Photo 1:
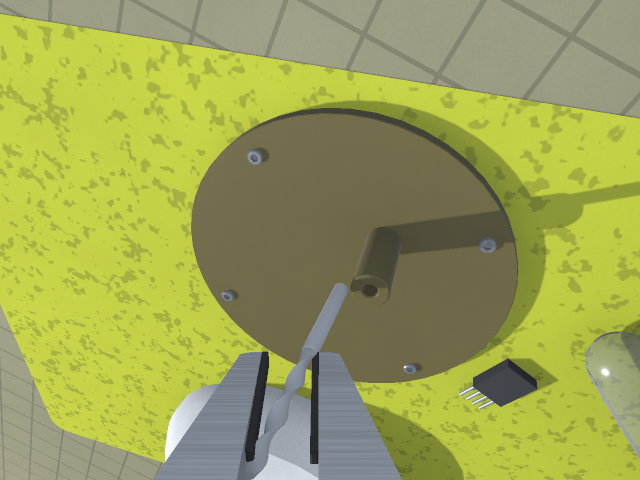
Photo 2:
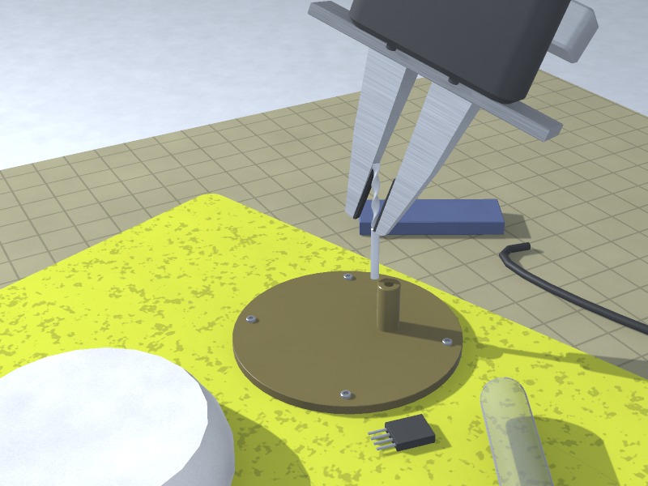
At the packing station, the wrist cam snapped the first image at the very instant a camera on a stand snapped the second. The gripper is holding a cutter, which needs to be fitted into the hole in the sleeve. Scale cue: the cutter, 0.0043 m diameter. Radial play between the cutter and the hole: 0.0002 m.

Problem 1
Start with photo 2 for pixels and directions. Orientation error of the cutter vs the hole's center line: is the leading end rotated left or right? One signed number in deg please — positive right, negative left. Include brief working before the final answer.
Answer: Leading end at (374, 278)
50 mm back along its center line: (375, 187)
If it were straight, that would be at (376, 190)
The difference has a component of 1.1 px left
At about 2.06 px/mm, that's 1.1 / 2.06 = 0.5 mm
Its tail end leans asin(0.5 / 50) = 1° that way, so its leading end points right
Final answer: 1

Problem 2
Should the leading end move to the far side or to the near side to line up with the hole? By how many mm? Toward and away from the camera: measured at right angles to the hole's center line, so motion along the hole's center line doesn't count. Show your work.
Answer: Photo 2: leading end at (374, 278), hole at (389, 283)
Photo 1: leading end at (341, 288), hole at (369, 291)
Let g be the gap along the axis, d the offset away from photo 2's camera, and s the offset to the right in photo 2
s ≈ -7.3 mm
In photo 2 it looks 2.5 mm out along the axis: 0.84 g + 0.54 d = 2.5
In photo 1 it looks 1.4 mm out along the axis: 0.67 g - 0.56 d - 0.49 s = 1.4
Solving: g = 0.3 mm, d = 4.2 mm
Final answer: Near side, 4.2 mm

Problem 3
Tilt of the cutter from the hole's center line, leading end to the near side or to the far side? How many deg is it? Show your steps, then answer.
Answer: If it were straight, the cutter would be seen about 58° from end-on
It's seen about 63° from end-on
Its tail end leans 63 - 58 = 5° to the far side, so its leading end points to the near side
Final answer: Near side, 5 deg

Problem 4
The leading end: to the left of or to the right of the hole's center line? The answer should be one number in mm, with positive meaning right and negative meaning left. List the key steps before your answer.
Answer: Leading end at (374, 278), hole at (389, 283)
Gap along the axis ≈ 0.3 mm
Pushed straight in, it lands at (374, 278)
Its miss has a component of 14.5 px left
Scale that way ≈ 1.97 px/mm
Offset = 14.5 / 1.97 = 7.4 mm
Final answer: -7.4
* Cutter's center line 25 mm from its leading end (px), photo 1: (313, 344)
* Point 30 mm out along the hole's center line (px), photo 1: (347, 370)
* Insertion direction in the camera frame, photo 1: [0.26, -0.56, 0.79]
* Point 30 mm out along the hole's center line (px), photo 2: (390, 232)
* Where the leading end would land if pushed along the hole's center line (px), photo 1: (341, 287)

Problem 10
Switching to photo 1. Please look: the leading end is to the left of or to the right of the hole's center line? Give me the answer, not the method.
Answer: Left

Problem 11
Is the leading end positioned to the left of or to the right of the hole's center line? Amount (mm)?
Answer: Left, 8.3 mm
